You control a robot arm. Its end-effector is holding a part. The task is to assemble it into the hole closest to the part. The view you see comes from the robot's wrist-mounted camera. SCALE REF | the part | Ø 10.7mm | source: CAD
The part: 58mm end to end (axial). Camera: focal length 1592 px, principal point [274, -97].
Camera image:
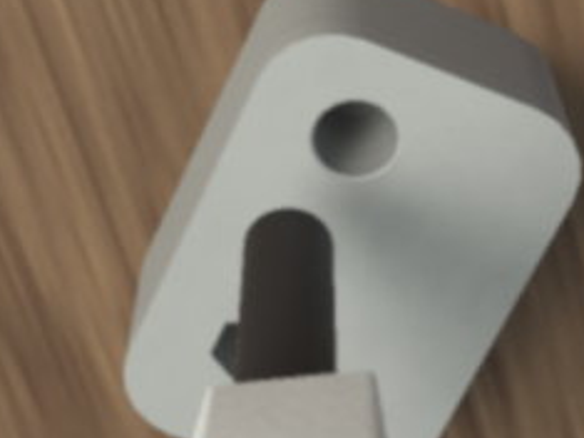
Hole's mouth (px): [355, 140]
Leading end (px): [288, 247]
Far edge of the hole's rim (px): [356, 178]
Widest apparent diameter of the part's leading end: 91 px
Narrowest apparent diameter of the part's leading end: 78 px
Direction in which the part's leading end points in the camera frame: [0.02, -0.34, 0.94]
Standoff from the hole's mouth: 17.7 mm
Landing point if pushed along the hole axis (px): [290, 172]
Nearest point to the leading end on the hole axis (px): [360, 213]

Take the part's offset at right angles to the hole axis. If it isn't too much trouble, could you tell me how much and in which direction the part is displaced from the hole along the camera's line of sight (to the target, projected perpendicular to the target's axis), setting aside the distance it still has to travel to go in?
4.4 mm away from the camera
